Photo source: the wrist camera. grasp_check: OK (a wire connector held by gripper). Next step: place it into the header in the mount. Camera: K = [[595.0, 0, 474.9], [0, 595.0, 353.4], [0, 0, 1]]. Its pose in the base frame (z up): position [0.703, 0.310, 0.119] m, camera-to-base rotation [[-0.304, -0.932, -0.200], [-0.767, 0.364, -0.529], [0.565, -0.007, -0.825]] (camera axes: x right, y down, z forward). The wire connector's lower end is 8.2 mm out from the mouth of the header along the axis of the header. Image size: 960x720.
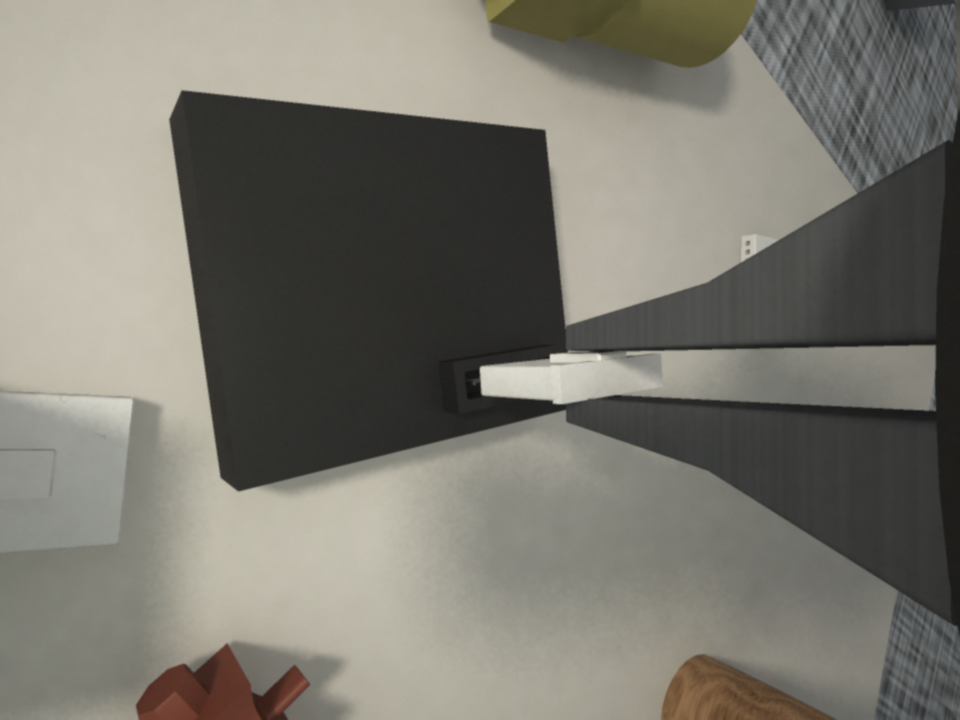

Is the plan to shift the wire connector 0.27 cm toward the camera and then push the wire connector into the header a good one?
Not yet. That move goes the wrong way. Tilt the wire connector's rear end 2° toward the camera, pivoting on its leading end. Roll it 3° counterclockwise, as seen from its rear end. Move the wire connector 0.27 cm away from the camera. Then guide it straight in.
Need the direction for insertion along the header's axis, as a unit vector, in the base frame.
[0.00, 0.00, -1.00]
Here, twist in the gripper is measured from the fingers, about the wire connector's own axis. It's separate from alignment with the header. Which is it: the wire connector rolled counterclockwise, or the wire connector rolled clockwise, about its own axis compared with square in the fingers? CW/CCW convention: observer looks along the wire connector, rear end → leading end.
counterclockwise
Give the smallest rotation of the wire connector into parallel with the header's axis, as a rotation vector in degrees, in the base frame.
[-2, 0, 0]
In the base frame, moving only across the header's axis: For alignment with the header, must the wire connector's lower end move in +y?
no
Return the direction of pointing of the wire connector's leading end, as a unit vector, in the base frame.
[0.01, 0.04, -1.00]
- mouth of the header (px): (513, 376)
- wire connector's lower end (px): (528, 375)
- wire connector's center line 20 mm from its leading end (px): (607, 376)
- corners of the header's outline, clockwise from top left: (464, 371), (554, 355), (557, 381), (467, 400)
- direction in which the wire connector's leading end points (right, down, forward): [-0.60, 0.01, 0.80]
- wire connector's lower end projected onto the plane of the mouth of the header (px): (503, 374)
